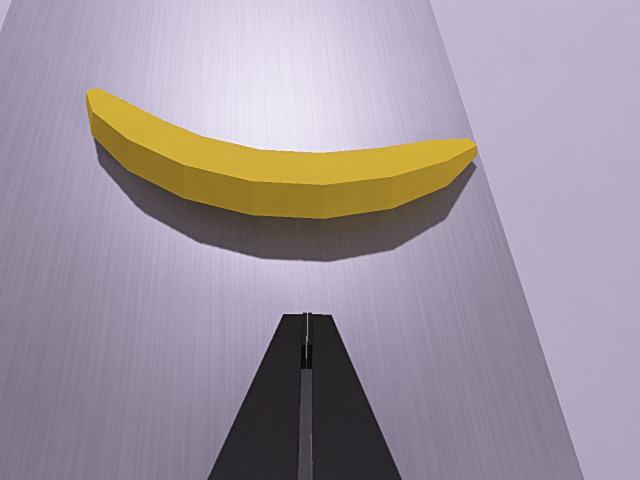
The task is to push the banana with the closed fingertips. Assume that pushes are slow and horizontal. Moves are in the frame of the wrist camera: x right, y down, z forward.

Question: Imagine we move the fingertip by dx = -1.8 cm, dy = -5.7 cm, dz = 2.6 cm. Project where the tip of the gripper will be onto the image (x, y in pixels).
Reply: [266, 173]

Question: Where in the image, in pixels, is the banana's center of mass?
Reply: [264, 165]

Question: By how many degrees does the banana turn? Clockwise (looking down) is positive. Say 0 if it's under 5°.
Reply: 0
